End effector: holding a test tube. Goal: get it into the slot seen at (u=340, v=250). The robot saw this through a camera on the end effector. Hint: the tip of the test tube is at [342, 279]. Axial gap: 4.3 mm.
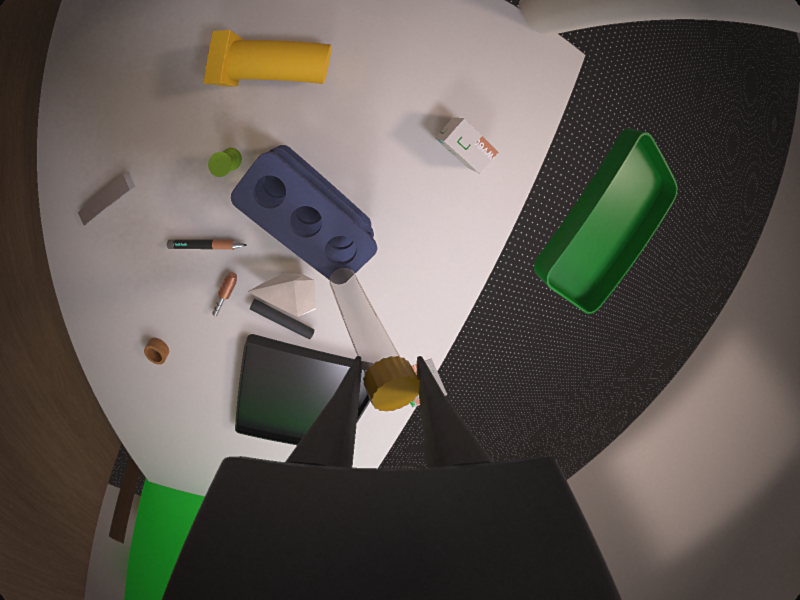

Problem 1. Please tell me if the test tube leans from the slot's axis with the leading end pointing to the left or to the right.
Left
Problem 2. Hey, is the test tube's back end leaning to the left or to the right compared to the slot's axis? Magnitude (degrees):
12° right
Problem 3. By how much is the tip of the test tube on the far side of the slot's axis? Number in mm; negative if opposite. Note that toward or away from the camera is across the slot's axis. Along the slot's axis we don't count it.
22
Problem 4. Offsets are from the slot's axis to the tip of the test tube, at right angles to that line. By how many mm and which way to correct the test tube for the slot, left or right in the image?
1 mm left
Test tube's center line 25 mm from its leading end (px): [350, 297]
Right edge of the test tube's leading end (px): [354, 278]
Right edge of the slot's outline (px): [356, 250]
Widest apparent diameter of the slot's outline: 32 px
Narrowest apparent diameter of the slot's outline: 29 px
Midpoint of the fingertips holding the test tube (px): [389, 363]
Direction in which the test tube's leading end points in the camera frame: [-0.37, -0.54, 0.75]
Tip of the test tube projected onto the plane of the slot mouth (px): [342, 276]
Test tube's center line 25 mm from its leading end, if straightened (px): [342, 297]
